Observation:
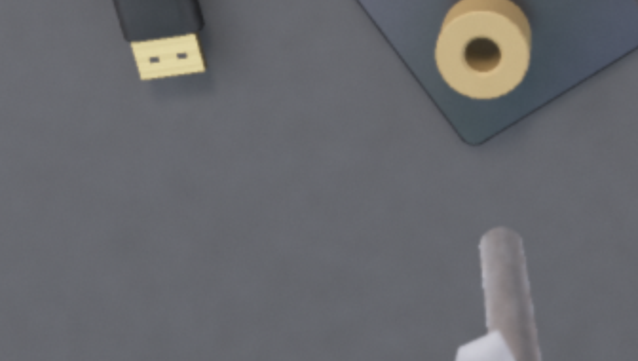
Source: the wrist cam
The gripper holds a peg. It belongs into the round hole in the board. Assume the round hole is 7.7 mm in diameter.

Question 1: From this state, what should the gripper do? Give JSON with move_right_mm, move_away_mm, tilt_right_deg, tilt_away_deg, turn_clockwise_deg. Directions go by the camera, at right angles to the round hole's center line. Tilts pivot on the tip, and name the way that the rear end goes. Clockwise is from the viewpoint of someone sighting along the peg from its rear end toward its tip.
{"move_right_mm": -8.0, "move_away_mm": 2.6, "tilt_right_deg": -7, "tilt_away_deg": 0, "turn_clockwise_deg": 0}
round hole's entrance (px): [482, 56]
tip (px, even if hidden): [500, 243]
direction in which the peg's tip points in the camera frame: [-0.12, -0.40, 0.91]
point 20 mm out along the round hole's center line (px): [475, 91]
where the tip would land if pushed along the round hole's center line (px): [522, 50]
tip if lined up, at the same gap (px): [444, 251]
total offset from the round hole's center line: 8 mm
